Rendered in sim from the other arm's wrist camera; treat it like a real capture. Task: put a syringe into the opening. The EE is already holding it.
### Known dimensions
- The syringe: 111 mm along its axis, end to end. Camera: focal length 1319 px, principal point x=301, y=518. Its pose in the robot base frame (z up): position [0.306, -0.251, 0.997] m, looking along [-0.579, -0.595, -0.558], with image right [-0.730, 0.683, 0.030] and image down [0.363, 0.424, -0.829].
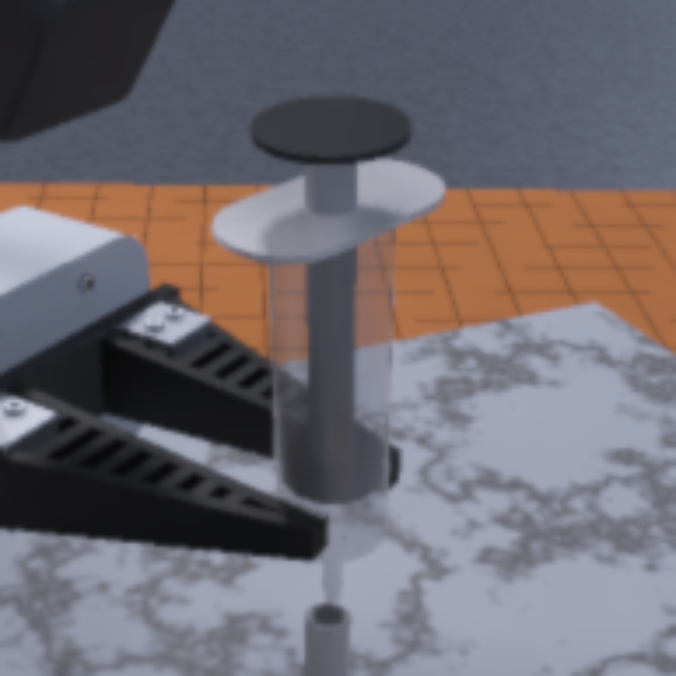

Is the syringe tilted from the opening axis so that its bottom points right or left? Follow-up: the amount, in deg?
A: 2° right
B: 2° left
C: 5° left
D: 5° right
A
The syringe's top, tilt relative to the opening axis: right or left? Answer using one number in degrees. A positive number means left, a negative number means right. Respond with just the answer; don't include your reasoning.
2
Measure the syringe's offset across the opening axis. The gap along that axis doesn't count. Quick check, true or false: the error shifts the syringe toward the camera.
False
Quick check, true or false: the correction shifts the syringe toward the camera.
True
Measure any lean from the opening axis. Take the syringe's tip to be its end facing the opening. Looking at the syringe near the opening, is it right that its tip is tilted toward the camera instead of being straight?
No
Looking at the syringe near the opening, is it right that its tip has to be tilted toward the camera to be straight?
Yes
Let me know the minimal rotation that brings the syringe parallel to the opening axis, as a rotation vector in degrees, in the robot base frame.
[1, -5, 0]
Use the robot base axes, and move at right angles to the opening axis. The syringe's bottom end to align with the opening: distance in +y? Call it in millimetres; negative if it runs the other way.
3
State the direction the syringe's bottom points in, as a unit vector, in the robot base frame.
[-0.08, -0.02, -1.00]
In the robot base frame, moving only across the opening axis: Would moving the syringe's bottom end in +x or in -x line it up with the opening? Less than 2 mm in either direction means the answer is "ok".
+x
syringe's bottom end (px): x=332, y=596
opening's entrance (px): x=328, y=615
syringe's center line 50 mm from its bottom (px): x=332, y=412
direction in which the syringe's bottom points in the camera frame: [0.02, 0.79, 0.61]
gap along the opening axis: 2 mm
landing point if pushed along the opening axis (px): x=332, y=603
